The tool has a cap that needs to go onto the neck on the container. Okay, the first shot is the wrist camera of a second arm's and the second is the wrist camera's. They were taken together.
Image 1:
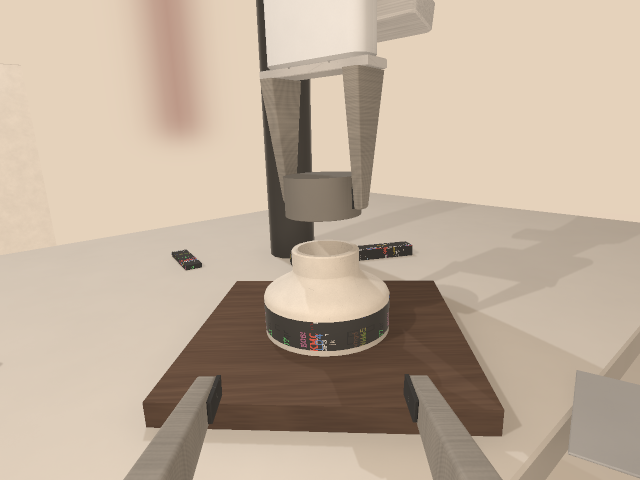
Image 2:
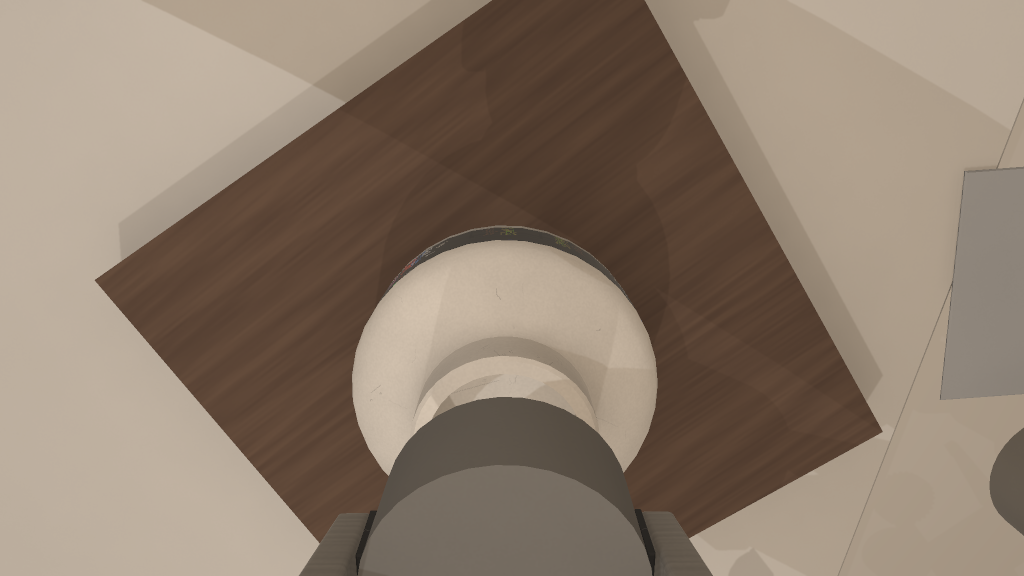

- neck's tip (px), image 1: x=325, y=247
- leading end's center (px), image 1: x=323, y=214
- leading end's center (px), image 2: x=506, y=508
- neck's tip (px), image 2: x=505, y=446
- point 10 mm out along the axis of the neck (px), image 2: x=505, y=466
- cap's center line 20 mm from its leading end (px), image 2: x=505, y=565
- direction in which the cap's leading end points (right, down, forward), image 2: [0.00, -0.27, 0.96]
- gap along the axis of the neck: 2.61 cm
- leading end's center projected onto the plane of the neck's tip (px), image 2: x=506, y=451
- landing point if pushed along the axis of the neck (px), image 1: x=324, y=248

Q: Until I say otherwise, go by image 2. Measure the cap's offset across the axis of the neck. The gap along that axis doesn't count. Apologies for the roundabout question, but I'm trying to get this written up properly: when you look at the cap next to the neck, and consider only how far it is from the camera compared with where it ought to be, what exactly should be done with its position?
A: Move it closer to the camera

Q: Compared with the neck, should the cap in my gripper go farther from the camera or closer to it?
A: It should go closer to the camera.

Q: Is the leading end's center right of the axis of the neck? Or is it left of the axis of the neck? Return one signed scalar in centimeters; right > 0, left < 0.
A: 0.05

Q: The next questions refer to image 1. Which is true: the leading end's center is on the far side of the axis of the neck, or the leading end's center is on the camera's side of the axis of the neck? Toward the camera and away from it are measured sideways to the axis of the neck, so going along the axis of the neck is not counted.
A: camera's side

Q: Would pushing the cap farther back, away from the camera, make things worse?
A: No
